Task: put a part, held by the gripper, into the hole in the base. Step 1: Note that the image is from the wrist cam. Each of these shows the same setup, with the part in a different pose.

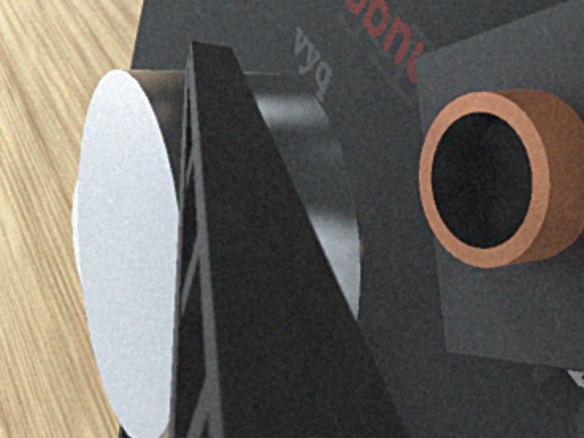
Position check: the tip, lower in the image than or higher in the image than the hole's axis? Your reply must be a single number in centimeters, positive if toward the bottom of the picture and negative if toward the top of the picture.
0.58
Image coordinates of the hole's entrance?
(477, 181)

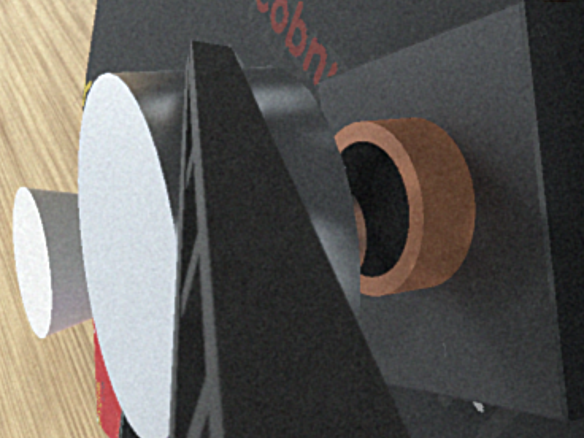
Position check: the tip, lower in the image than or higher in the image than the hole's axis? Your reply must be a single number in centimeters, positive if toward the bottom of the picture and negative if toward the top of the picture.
0.25
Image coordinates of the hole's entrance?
(364, 209)

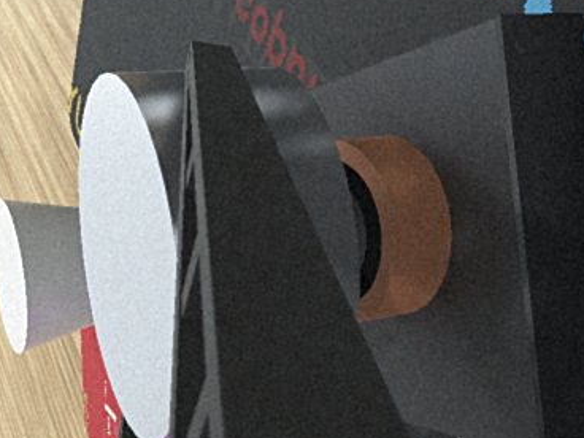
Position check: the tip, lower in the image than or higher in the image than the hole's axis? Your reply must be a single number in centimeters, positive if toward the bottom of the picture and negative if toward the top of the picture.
0.00
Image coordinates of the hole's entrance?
(336, 232)

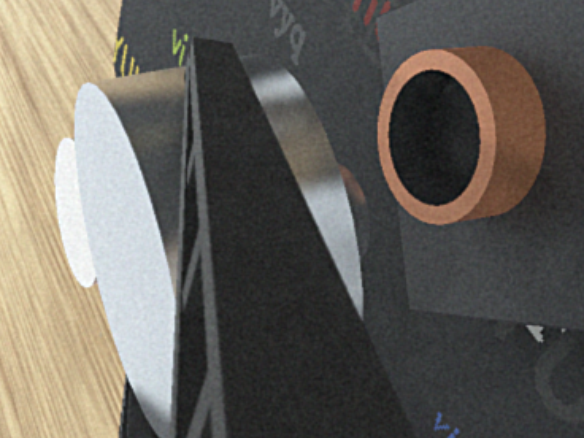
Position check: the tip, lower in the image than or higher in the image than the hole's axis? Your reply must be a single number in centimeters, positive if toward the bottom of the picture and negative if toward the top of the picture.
0.86
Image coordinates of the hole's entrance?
(430, 138)

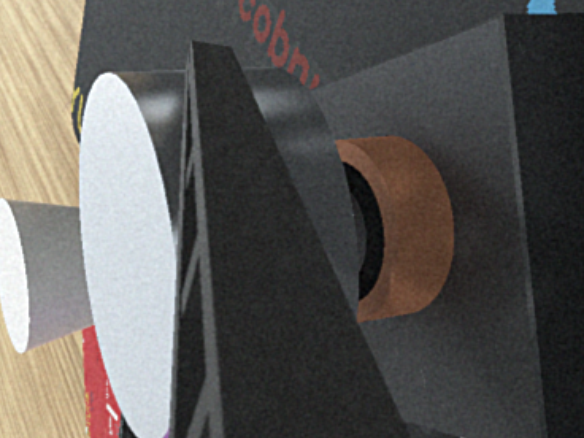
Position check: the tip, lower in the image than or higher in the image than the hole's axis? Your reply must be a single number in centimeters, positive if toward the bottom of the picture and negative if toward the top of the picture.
0.00
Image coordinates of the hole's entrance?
(339, 232)

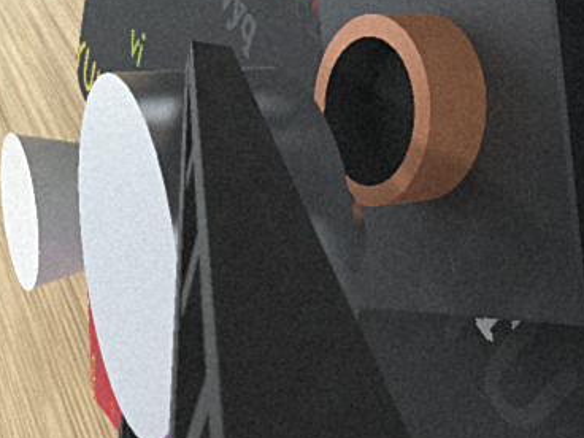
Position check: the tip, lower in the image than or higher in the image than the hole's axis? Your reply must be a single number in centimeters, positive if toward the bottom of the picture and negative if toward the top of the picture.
1.57
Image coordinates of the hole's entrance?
(365, 112)

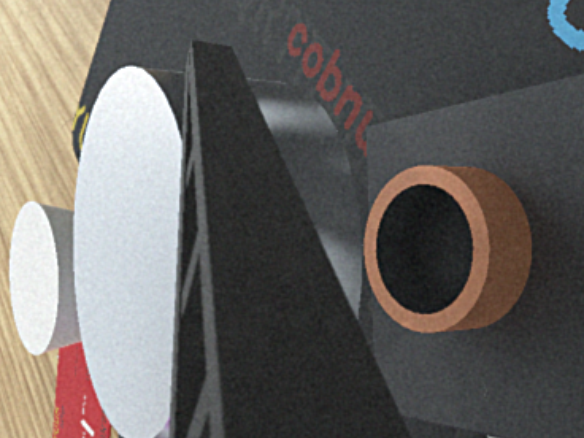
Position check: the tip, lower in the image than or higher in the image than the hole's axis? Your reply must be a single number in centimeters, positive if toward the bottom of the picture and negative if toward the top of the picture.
-0.01
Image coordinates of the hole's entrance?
(421, 249)

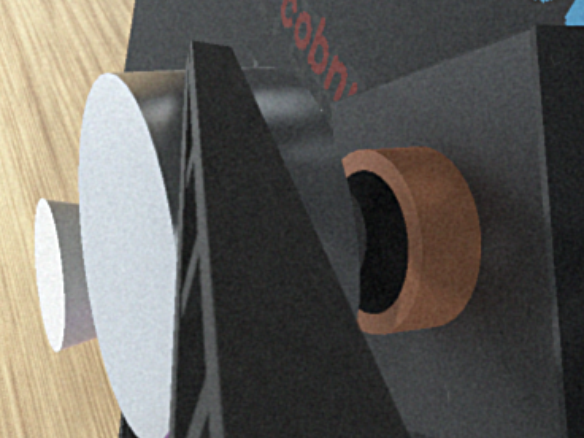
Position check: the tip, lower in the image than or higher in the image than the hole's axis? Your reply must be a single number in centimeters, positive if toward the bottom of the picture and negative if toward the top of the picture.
-0.17
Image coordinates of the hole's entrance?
(365, 242)
